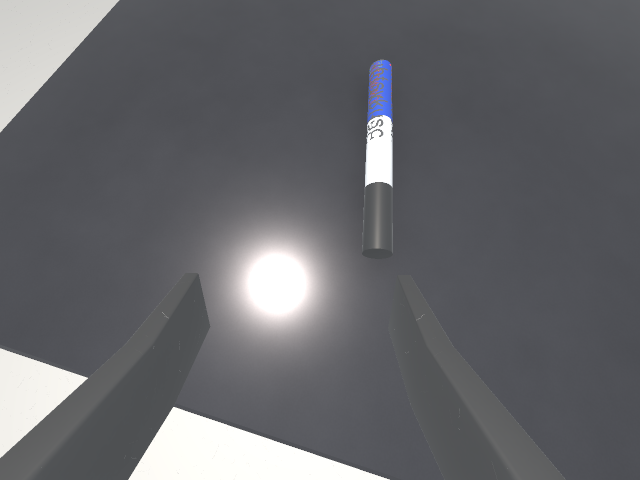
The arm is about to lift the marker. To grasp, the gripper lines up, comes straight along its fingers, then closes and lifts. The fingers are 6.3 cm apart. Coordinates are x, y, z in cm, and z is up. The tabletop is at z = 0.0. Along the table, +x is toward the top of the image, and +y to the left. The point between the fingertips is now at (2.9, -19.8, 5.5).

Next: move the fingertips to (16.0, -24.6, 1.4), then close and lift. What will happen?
It's held firmly, and lifts cleanly.

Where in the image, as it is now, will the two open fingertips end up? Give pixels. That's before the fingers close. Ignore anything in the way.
(333, 108) and (430, 109)

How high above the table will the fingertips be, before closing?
1.4 cm

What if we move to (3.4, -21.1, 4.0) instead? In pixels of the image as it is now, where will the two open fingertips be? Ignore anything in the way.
(252, 294) and (412, 296)

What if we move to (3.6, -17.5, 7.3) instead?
(102, 264) and (323, 266)

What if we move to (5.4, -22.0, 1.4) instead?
(286, 265) and (411, 266)

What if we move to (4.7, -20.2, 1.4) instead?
(248, 279) and (376, 280)
